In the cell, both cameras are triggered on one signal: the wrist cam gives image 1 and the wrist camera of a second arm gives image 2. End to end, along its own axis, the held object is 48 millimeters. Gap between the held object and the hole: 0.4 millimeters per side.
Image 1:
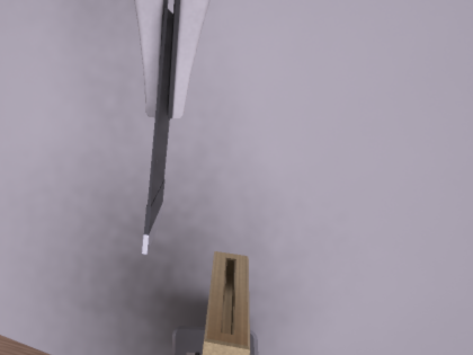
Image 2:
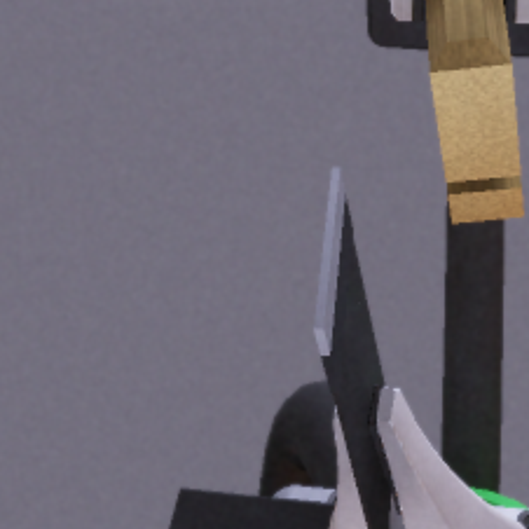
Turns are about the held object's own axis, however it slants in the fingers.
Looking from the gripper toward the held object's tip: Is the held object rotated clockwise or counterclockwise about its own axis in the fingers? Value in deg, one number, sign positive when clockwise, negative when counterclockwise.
+8
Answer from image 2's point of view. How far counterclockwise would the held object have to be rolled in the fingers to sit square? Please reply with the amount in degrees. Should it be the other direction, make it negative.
-8
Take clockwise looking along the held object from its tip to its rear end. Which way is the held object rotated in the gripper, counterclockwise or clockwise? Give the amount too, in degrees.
8 degrees counterclockwise
